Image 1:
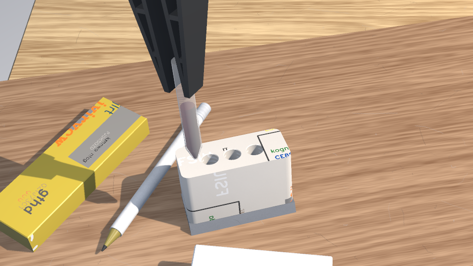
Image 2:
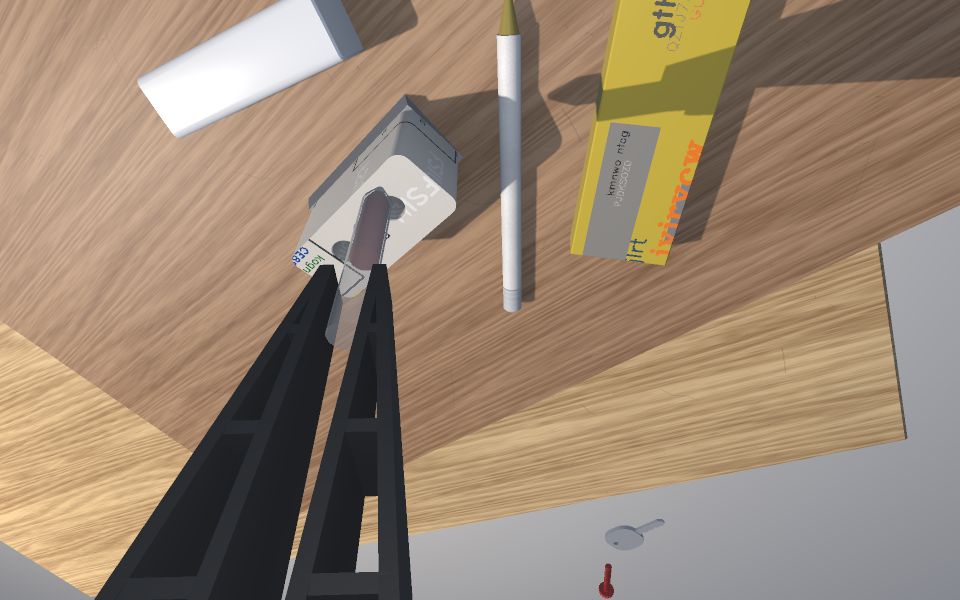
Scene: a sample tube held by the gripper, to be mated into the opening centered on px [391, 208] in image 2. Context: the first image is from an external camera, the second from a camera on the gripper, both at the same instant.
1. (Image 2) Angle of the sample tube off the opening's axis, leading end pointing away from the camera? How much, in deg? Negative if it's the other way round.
+0.3
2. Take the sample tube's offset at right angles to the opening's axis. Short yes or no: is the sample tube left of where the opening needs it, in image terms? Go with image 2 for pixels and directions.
Yes
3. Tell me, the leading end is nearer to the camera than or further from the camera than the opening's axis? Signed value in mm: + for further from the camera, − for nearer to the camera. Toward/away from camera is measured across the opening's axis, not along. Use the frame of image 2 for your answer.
-15
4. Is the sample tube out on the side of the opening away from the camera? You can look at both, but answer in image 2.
No
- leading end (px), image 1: (195, 158)
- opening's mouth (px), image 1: (209, 159)
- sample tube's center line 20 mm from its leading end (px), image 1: (191, 133)
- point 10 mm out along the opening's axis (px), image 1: (208, 147)
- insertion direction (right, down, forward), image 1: [0.08, 0.79, 0.60]
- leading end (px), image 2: (380, 189)
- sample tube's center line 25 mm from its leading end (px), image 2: (371, 229)
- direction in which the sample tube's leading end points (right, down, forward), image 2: [-0.03, -0.67, 0.74]
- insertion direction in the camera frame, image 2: [-0.01, -0.68, 0.74]
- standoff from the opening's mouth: 12 mm
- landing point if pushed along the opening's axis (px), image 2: (384, 172)
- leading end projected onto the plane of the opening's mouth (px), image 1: (197, 173)
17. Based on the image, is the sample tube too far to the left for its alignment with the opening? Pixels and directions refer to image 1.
Yes
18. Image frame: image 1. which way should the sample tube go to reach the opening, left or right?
right
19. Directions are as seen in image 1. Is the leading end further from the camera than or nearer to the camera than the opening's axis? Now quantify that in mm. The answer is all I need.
13 mm nearer
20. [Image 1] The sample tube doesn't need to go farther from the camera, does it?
Yes, it does.
